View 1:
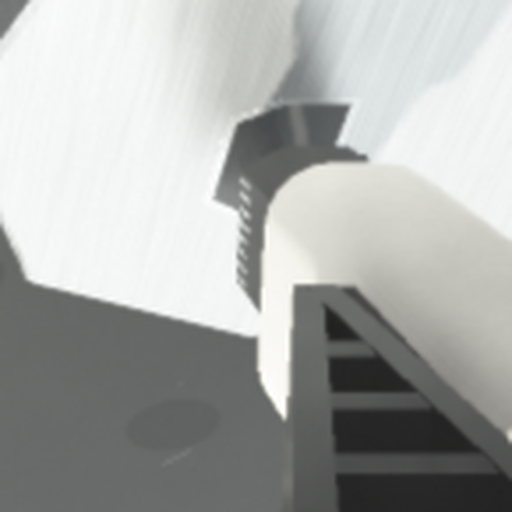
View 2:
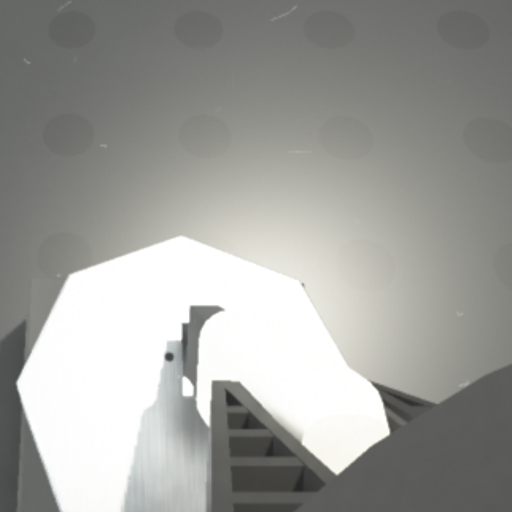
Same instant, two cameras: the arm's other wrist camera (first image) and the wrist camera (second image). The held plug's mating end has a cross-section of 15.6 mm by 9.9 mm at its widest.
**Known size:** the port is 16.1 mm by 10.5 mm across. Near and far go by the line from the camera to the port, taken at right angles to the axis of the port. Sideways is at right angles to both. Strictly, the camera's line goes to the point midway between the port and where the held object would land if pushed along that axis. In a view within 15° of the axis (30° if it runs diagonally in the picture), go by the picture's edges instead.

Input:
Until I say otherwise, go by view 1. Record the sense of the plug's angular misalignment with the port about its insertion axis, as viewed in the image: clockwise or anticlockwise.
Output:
anticlockwise

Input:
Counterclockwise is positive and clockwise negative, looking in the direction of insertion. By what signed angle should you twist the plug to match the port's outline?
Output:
-2°

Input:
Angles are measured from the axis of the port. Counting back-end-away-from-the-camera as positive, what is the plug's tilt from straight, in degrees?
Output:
-33 degrees

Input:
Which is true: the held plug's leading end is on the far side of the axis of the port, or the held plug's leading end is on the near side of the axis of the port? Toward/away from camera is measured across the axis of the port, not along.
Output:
Far side

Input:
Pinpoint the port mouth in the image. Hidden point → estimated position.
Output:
[276, 161]

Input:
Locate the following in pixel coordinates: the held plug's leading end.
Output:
[290, 225]

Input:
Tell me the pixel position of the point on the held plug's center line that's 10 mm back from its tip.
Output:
[322, 259]

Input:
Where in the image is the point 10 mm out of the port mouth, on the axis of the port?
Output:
[305, 243]

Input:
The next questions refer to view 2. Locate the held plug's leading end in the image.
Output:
[210, 340]

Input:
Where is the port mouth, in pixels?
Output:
[206, 358]

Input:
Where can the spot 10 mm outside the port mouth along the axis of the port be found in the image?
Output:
[216, 345]

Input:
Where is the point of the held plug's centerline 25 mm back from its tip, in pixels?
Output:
[251, 382]

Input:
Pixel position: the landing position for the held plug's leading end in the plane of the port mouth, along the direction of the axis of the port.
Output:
[205, 349]

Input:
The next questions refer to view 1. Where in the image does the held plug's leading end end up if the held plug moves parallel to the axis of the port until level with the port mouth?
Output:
[273, 175]
